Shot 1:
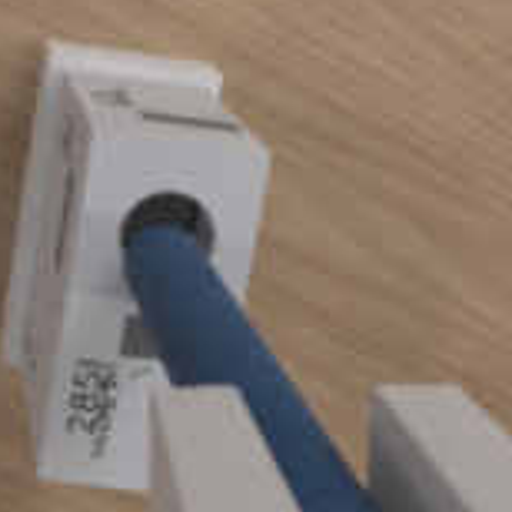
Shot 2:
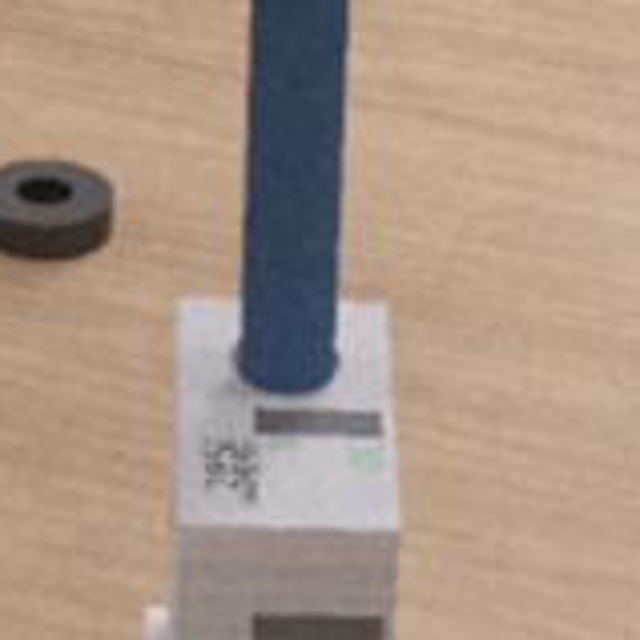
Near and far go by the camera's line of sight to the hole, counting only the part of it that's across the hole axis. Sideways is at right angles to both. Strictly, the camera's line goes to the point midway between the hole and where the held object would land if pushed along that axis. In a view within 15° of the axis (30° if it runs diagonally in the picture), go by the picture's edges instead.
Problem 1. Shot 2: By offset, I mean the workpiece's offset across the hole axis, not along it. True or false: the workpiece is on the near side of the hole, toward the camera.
True
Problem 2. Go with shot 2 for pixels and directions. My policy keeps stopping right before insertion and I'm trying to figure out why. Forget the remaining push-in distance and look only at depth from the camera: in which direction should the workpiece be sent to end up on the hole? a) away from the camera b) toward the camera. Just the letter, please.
a
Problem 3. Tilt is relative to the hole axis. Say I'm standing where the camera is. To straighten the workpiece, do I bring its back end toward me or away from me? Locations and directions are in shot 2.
Toward
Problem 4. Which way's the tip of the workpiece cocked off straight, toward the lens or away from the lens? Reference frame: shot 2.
Toward
